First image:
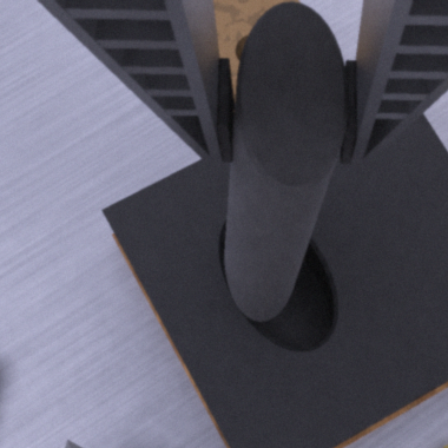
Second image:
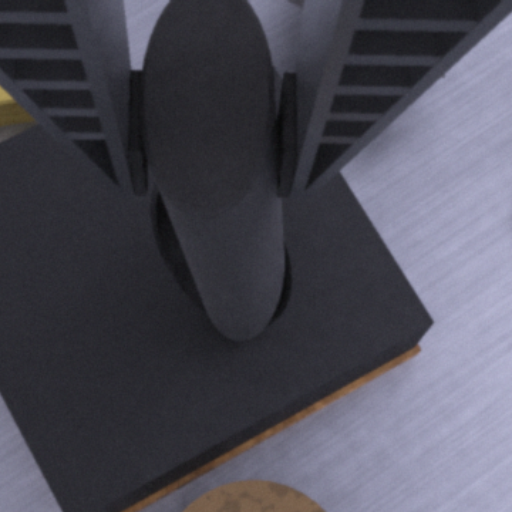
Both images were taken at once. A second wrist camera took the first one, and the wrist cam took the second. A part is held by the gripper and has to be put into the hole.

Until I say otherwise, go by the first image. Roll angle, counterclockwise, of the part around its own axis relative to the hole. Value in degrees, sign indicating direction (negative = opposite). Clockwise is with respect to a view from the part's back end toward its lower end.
-30
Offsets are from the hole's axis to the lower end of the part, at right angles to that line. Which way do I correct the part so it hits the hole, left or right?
right
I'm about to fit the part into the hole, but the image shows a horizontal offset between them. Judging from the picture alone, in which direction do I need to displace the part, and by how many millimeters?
Right, 4 mm.
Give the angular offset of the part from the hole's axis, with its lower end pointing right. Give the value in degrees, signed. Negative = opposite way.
-5
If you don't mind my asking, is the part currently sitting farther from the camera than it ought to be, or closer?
farther
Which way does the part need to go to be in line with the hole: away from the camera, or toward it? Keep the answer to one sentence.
It needs to go toward the camera.
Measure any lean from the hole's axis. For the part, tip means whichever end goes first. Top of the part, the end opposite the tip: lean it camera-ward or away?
Camera-ward
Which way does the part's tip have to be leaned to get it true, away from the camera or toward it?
Away
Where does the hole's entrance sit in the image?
[278, 276]
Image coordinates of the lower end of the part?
[261, 255]
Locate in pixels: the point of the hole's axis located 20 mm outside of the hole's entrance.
[277, 253]
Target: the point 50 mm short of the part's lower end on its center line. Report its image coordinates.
[277, 169]
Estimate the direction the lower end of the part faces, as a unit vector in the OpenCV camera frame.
[-0.12, 0.29, 0.95]
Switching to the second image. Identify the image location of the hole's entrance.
[220, 242]
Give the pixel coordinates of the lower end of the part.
[241, 261]
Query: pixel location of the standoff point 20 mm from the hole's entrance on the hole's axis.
[221, 206]
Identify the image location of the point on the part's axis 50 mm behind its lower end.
[223, 174]
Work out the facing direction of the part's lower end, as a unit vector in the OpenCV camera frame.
[0.05, 0.19, 0.98]
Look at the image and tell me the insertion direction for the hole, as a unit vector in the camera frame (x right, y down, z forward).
[-0.04, 0.24, 0.97]
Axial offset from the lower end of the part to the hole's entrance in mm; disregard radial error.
2 mm
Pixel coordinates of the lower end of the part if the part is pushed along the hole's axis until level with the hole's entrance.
[240, 264]
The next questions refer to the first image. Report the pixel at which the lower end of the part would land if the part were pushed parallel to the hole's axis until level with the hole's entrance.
[261, 257]
